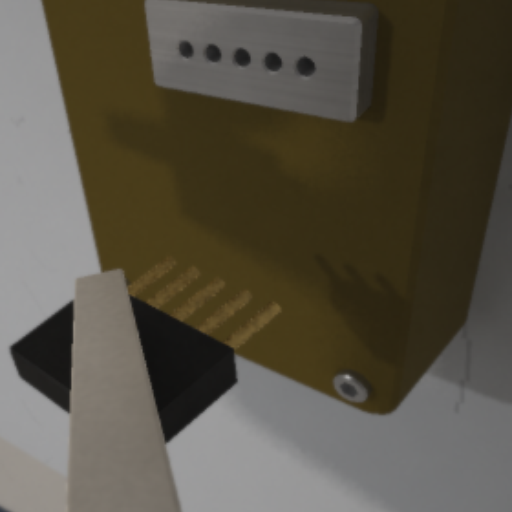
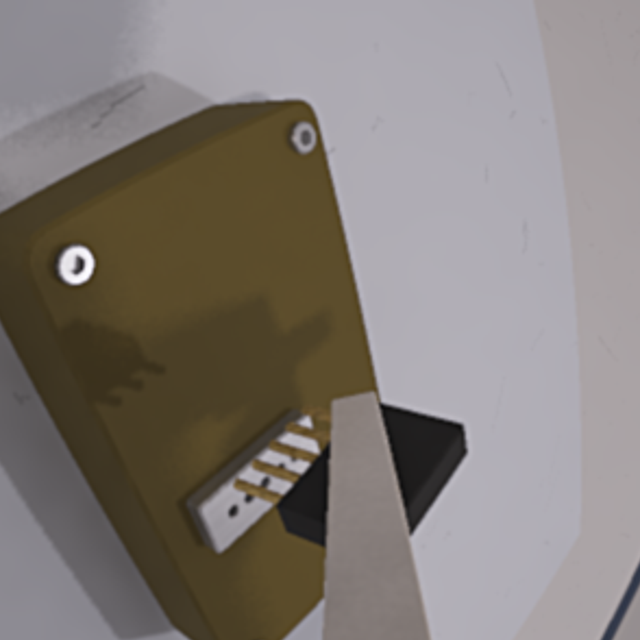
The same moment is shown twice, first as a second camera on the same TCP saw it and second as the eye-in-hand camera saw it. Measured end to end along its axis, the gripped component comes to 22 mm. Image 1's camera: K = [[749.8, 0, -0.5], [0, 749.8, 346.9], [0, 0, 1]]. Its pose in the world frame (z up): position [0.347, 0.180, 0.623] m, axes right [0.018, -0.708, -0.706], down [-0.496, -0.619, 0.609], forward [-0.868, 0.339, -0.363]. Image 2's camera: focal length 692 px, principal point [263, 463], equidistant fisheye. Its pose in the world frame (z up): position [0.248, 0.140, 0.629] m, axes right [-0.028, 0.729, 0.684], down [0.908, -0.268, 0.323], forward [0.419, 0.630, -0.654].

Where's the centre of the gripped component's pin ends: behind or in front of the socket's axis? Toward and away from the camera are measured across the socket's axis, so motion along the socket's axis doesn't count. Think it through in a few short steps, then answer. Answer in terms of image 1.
Image 1: leading end at [220, 282], socket at [241, 58]
Image 2: leading end at [272, 445], socket at [265, 483]
Let g be the gap along the axis, d the offset away from image 1's camera, and s the offset downward in image 1
s ≈ 16.0 mm
In image 1 it looks 14.1 mm out along the axis: 0.68 g + 0.73 d - 0.1 s = 14.1
In image 2 it looks -1.3 mm out along the axis: 0.77 g - 0.18 d - 0.62 s = -1.3
Solving: g = 13.3 mm, d = 9.1 mm
Final answer: behind
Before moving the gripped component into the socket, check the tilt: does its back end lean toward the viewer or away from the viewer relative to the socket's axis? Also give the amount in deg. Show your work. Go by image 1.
If it were straight, the gripped component would be seen about 53° from end-on
It's seen about 57° from end-on
Its back end leans 57 - 53 = 4° away from the viewer, so its leading end points toward the viewer
Final answer: away, 4°
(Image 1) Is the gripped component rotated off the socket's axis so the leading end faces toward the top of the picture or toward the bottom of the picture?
down
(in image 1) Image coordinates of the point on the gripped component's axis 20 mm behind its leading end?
[81, 393]
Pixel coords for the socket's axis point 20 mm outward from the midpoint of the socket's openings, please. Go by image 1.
[113, 160]
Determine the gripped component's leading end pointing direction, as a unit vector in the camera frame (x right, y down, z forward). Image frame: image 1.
[0.77, -0.57, 0.29]
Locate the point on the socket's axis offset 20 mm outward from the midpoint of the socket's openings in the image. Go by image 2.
[366, 532]
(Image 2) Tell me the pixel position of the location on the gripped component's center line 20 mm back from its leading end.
[415, 490]
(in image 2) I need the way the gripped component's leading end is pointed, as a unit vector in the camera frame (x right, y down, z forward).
[-0.75, -0.26, 0.61]
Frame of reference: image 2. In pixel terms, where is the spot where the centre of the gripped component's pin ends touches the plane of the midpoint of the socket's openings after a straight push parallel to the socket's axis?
[204, 415]
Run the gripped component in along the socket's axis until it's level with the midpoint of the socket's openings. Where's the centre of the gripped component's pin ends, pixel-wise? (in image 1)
[291, 214]
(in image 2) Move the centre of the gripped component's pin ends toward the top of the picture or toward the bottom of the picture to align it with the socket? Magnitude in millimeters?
down, 5.0 mm
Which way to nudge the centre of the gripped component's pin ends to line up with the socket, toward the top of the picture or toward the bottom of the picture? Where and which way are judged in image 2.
down
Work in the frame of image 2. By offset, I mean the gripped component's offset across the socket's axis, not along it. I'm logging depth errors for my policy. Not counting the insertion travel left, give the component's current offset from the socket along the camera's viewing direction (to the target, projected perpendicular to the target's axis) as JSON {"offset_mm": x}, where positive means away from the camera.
{"offset_mm": -17.8}
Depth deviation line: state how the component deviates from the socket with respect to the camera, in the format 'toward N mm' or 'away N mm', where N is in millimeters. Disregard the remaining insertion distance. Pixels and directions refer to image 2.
toward 17.8 mm
